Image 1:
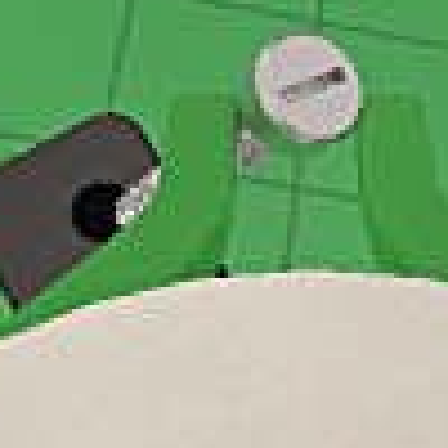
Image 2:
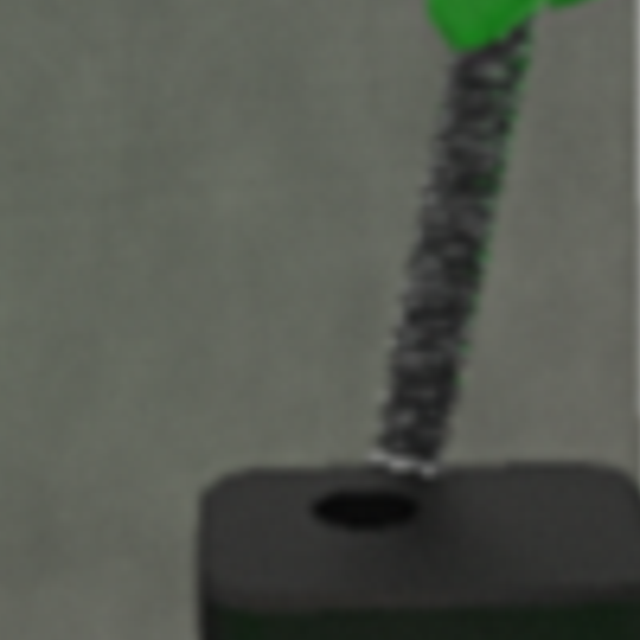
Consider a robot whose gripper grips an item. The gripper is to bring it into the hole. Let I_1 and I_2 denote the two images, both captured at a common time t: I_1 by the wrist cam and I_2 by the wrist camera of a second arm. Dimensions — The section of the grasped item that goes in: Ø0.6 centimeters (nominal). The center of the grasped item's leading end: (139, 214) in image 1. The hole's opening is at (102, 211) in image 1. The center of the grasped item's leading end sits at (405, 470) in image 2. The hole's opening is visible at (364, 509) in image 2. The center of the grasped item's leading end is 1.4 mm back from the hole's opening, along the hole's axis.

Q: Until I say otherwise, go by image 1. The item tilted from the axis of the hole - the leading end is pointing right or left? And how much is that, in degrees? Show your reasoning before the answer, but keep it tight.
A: Leading end at (139, 214)
30 mm back along its center line: (259, 125)
If it were straight, that would be at (115, 117)
The difference has a component of 137.0 px right
At about 10.3 px/mm, that's 137.0 / 10.3 = 13.3 mm
Its tail end leans asin(13.3 / 30) = 26° that way, so its leading end points left
So: 26° left

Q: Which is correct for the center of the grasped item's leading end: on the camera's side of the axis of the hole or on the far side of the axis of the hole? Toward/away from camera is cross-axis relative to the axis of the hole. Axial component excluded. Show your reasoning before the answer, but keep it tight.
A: Image 1: leading end at (139, 214), hole at (102, 211)
Image 2: leading end at (405, 470), hole at (364, 509)
Let g be the gap along the axis, d the offset away from image 1's camera, and s the offset to the right in image 1
s ≈ 3.9 mm
In image 1 it looks -1.7 mm out along the axis: 0.33 g + 0.94 d - 0.03 s = -1.7
In image 2 it looks 2.6 mm out along the axis: 0.92 g + 0.07 d + 0.38 s = 2.6
Solving: g = 1.4 mm, d = -2.2 mm
So: camera's side

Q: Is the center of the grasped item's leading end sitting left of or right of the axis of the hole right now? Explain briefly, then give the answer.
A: Leading end at (139, 214), hole at (102, 211)
Gap along the axis ≈ 1.4 mm
Pushed straight in, it lands at (140, 218)
Its miss has a component of 35.1 px right
Scale that way ≈ 8.91 px/mm
Offset = 35.1 / 8.91 = 3.9 mm
So: right
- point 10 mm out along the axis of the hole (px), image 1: (93, 182)
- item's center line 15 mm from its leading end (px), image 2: (449, 256)
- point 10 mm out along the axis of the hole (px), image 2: (364, 368)
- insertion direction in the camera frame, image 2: [-0.02, 0.90, 0.44]
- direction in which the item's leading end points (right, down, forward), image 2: [-0.20, 0.98, 0.01]
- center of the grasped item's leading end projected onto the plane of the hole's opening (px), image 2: (405, 489)
